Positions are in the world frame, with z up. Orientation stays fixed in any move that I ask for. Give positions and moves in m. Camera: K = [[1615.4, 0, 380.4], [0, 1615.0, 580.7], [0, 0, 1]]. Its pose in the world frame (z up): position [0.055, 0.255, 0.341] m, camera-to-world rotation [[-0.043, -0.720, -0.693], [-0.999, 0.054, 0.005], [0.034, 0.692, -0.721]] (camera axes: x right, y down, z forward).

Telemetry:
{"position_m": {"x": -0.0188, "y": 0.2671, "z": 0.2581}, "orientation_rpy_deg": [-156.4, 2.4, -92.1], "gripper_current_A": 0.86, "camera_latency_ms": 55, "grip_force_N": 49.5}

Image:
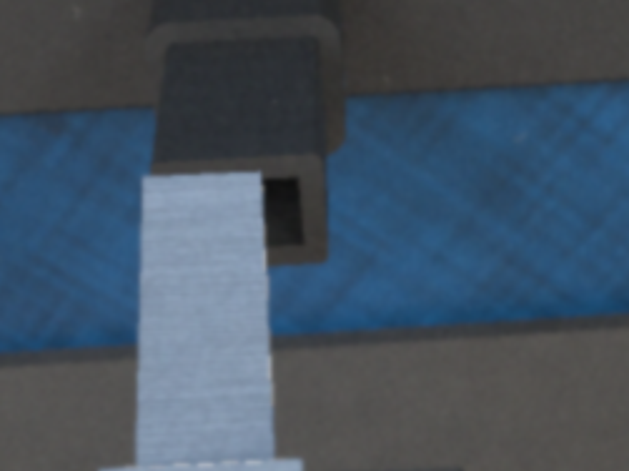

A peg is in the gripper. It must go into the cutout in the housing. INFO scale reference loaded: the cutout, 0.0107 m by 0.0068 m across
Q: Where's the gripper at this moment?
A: {"x": -0.0188, "y": 0.2671, "z": 0.2581}
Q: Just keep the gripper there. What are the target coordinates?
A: {"x": -0.0188, "y": 0.2671, "z": 0.2581}
